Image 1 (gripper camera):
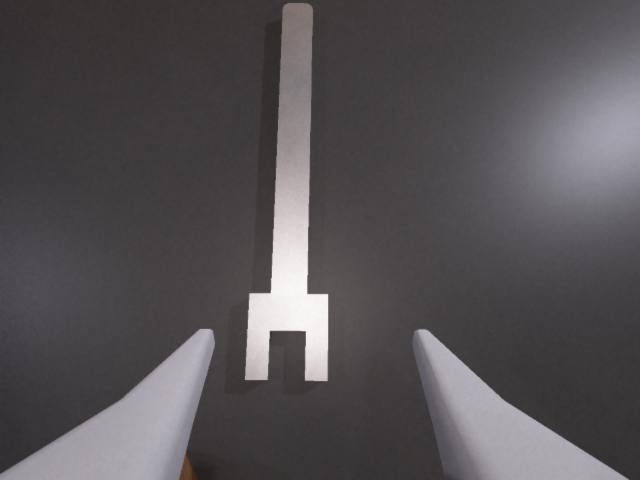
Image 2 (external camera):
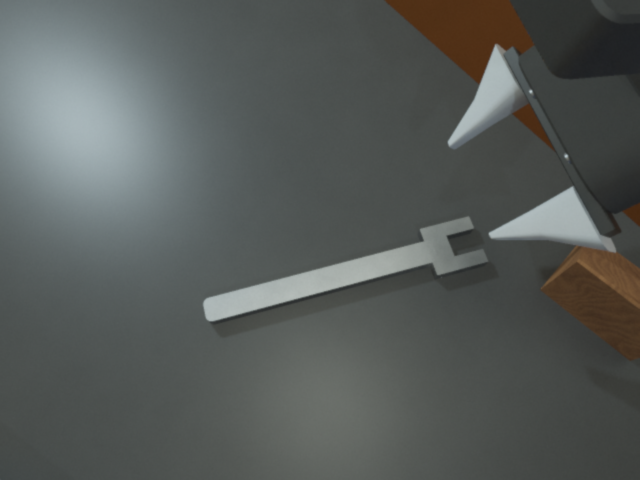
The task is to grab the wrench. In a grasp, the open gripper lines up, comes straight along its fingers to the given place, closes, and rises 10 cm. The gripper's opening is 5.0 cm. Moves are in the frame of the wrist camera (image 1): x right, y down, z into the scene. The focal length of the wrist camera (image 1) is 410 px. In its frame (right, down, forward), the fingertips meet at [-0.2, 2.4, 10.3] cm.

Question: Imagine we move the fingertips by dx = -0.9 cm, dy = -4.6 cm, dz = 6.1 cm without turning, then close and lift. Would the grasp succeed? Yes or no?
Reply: Yes

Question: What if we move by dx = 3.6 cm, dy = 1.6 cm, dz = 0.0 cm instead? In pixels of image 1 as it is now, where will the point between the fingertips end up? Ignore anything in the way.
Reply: [458, 400]

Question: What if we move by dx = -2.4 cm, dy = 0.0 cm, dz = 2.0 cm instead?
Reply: [235, 321]
